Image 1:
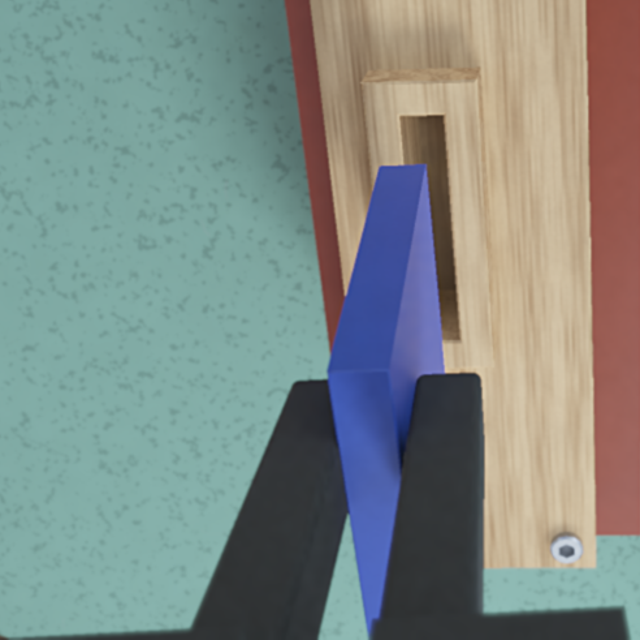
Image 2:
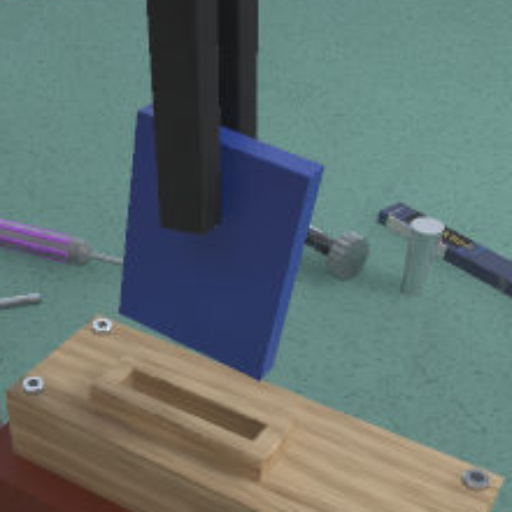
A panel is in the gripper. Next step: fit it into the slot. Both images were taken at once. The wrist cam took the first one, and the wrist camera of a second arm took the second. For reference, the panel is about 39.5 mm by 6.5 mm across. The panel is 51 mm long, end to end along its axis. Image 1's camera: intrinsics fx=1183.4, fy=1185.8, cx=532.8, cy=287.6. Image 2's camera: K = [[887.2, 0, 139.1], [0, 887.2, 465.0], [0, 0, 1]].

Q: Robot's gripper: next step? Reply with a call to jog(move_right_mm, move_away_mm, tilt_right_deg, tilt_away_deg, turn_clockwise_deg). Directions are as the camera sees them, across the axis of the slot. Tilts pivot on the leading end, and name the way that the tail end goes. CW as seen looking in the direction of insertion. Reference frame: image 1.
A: jog(0.0, 0.0, -4, -4, 0)

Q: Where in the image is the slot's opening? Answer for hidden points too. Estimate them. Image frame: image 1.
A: (430, 233)

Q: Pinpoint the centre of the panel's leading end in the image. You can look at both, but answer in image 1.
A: (415, 285)

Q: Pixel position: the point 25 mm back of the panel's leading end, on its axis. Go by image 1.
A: (399, 383)

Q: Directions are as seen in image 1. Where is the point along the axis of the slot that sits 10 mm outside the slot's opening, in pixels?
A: (423, 259)

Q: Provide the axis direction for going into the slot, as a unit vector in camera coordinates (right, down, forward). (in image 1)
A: [0.04, -0.43, 0.90]

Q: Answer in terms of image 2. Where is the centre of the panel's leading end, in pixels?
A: (194, 340)

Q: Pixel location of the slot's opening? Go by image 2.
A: (190, 402)

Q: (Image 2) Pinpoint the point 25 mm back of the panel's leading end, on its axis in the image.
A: (209, 249)

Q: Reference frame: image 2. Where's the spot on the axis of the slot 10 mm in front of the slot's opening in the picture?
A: (192, 371)

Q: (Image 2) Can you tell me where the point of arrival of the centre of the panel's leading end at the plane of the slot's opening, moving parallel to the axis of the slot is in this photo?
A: (190, 402)

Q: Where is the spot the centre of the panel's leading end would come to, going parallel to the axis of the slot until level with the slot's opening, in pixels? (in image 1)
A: (430, 233)

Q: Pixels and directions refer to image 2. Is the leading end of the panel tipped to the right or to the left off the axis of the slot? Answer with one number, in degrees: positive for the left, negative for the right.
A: 5

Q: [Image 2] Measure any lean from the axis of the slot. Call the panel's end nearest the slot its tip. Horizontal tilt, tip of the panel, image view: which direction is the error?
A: Left
